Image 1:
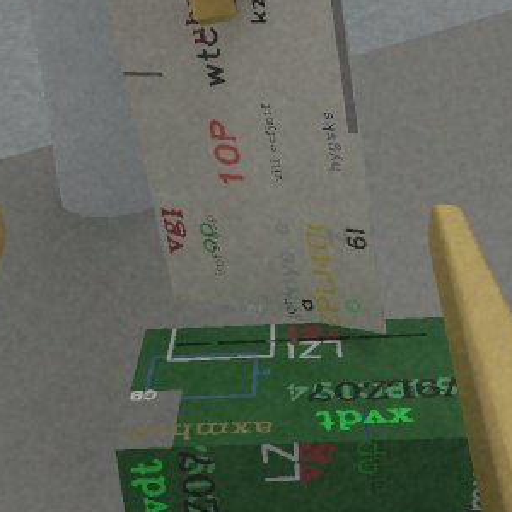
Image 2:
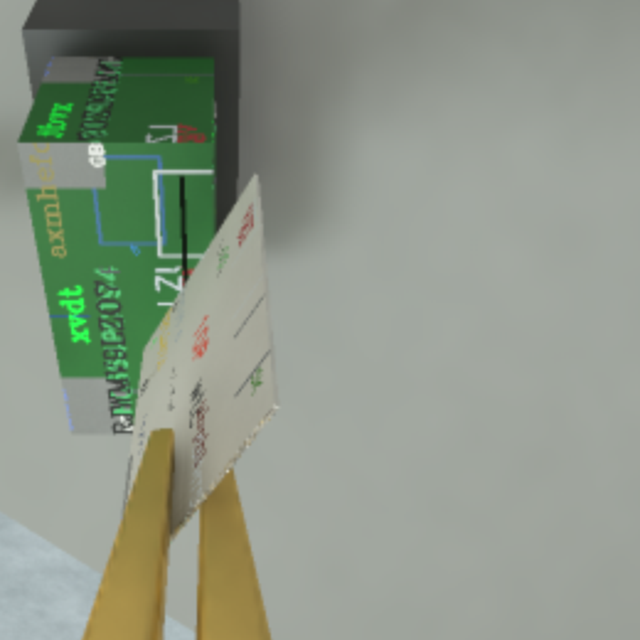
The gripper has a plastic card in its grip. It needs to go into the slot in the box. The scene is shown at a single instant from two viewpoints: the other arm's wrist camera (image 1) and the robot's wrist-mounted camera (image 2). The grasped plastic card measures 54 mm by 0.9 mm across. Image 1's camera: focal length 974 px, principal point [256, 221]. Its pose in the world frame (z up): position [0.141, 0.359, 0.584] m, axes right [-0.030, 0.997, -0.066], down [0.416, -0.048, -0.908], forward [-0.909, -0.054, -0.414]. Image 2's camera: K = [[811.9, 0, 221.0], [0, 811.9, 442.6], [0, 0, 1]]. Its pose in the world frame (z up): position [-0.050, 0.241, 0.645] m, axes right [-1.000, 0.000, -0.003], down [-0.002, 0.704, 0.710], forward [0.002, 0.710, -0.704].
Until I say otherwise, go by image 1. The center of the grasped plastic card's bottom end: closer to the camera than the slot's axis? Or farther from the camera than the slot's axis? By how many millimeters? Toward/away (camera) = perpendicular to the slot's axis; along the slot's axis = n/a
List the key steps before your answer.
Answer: Image 1: tip at [273, 314], slot at [300, 339]
Image 2: tip at [196, 268], slot at [185, 277]
Let g be the gap along the axis, d the offset away from image 1's camera, and s the offset to the right in image 1
s ≈ -5.6 mm
In image 1 it looks 5.8 mm out along the axis: 0.85 g + 0.52 d + 0.01 s = 5.8
In image 2 it looks 2.6 mm across the axis (right is positive): 0.99 d + 0.11 s = 2.6
Solving: g = 4.9 mm, d = 3.2 mm
=> 3.2 mm farther

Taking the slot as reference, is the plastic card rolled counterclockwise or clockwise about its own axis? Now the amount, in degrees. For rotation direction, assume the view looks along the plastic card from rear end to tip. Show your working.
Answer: Across its tip, its midline runs from [180, 298] to [379, 332]
Matched to the slot, that would run from [158, 329] to [390, 298]
So it's rolled about 31° clockwise
=> 31° clockwise

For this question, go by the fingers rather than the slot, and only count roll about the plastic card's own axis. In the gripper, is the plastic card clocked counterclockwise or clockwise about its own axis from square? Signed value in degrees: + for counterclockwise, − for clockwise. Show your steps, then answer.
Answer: Across its tip, its midline runs from [180, 298] to [379, 332]
Square in the fingers, that would run from [158, 329] to [390, 298]
So it's rolled about 31° clockwise
=> -31

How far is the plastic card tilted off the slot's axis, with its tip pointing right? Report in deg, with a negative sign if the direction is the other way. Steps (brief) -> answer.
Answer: Tip at [273, 314]
50 mm back along its center line: [233, 95]
If it were straight, that would be at [258, 93]
The difference has a component of 24.9 px left
At about 5.07 px/mm, that's 24.9 / 5.07 = 4.9 mm
Its rear end leans asin(4.9 / 50) = 6° that way, so its tip points right
=> 6
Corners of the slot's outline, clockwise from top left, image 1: [181, 343], [421, 333], [421, 336], [180, 346]
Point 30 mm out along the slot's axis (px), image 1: [293, 213]
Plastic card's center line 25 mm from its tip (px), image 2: [194, 322]
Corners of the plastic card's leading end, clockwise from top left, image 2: [251, 178], [255, 180], [149, 346], [146, 345]
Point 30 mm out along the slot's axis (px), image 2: [180, 352]
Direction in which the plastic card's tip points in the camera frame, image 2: [0.00, -0.64, 0.77]
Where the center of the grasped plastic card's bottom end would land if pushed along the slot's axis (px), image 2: [197, 257]
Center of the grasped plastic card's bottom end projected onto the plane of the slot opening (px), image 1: [274, 333]

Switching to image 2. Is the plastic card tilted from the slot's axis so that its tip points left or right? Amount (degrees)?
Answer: 0°
